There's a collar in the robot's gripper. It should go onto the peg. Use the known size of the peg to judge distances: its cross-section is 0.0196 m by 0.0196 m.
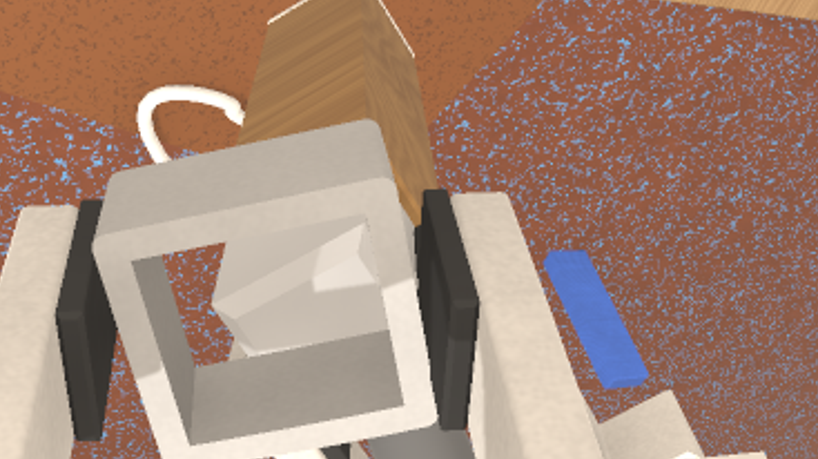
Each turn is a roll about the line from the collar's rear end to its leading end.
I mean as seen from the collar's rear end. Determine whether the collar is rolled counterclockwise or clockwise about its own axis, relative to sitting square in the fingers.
counterclockwise
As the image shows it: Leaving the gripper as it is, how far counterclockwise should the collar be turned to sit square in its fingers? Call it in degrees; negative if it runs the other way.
-11
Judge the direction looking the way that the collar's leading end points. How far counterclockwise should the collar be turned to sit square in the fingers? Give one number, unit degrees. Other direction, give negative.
-11
